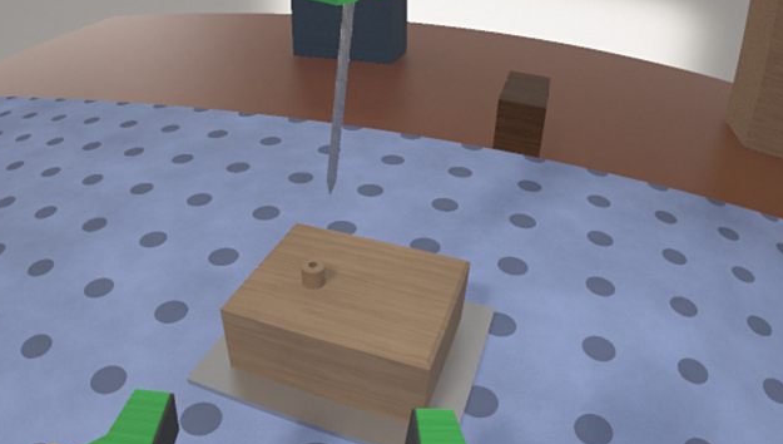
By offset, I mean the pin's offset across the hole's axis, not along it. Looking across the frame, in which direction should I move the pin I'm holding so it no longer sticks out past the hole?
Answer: To the left.
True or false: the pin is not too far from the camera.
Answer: True
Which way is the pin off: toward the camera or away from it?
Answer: Toward the camera, 6.8 mm.
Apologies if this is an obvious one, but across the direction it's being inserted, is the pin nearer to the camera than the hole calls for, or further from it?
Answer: nearer
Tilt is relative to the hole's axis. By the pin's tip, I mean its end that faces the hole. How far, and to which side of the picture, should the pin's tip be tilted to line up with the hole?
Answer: 6° to the right
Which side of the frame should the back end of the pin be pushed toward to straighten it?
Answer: Left
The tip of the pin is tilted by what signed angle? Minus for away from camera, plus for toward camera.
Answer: +5°
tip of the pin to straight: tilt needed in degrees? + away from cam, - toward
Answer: +5°
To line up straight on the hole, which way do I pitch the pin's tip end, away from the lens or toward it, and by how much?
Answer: Away from the lens, 5°
